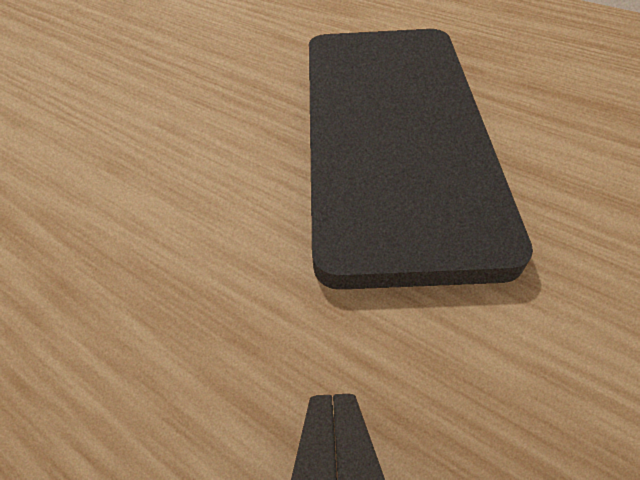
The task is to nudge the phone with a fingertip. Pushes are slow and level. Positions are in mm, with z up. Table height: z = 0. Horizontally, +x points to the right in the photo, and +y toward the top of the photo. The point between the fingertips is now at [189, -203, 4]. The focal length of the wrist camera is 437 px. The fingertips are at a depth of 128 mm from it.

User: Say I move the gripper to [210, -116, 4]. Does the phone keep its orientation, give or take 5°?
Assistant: Yes.
